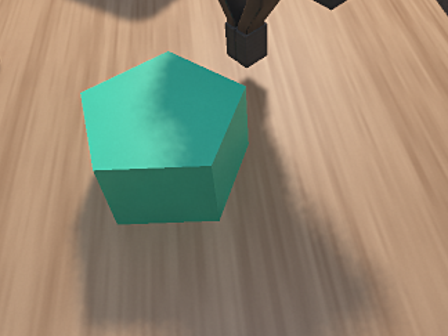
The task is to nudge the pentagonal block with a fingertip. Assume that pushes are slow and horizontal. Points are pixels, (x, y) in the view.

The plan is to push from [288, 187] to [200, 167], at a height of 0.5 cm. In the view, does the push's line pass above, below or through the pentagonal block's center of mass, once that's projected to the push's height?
Through it

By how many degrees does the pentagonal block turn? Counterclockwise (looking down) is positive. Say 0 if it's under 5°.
0
